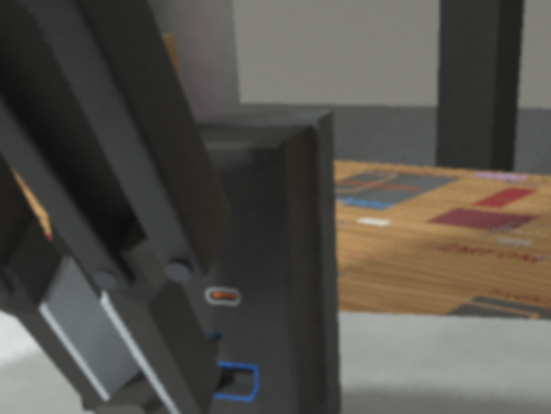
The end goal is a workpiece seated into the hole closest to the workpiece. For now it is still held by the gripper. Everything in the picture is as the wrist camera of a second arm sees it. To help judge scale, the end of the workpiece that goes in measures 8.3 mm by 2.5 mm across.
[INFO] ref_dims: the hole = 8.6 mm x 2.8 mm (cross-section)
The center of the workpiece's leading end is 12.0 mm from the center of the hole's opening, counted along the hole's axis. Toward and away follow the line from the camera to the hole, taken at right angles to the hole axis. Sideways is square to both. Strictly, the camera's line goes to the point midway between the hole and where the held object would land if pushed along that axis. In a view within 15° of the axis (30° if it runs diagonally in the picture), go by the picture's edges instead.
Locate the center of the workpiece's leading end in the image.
[208, 336]
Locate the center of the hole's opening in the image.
[223, 296]
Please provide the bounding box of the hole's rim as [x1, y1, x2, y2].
[208, 290, 237, 301]
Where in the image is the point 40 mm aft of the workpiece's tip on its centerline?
[136, 403]
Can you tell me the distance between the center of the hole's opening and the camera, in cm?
22.9 cm
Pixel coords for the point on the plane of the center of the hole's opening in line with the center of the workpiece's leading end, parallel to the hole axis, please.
[225, 320]
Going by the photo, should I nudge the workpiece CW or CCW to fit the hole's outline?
Nudge it 7.1° CW.
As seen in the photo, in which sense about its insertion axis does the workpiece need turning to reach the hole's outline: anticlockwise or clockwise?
clockwise
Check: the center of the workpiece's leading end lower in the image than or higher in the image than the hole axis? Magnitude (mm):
Lower, 5.3 mm
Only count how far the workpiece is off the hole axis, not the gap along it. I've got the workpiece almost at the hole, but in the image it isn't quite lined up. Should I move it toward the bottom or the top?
top
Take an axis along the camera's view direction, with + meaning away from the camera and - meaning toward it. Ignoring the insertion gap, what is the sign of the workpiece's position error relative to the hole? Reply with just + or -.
+
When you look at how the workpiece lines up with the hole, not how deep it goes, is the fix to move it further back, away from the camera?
No
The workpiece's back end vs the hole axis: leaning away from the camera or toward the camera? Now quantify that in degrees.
0.0°
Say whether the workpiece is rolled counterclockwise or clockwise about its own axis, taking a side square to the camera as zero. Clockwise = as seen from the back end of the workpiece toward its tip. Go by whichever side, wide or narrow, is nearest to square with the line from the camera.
Clockwise
